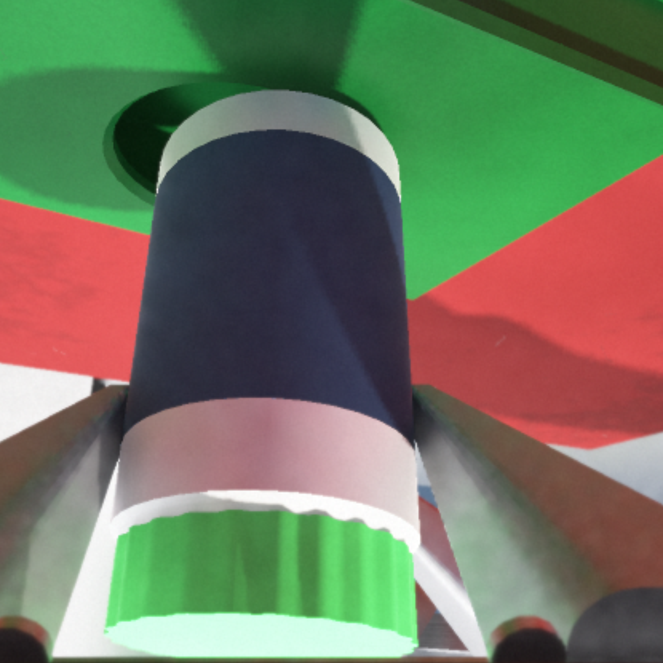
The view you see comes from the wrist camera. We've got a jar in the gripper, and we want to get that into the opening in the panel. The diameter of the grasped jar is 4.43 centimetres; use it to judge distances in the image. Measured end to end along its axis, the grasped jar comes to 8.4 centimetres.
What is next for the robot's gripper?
Tilt the jar's tail end 11.0° away from the camera, pivoting on its leading end. Shift the jar 9.1 mm left and 6.7 mm away from the camera. Then guide it straight in.
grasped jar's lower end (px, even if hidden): (279, 176)
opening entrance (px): (233, 166)
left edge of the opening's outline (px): (112, 156)
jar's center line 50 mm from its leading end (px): (269, 418)
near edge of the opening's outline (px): (234, 89)
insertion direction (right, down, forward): [0.06, -0.95, 0.30]
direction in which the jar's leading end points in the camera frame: [0.04, -0.88, 0.47]
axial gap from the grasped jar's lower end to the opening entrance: 5.3 mm
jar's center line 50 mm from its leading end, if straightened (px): (262, 436)
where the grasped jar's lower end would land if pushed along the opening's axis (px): (281, 151)
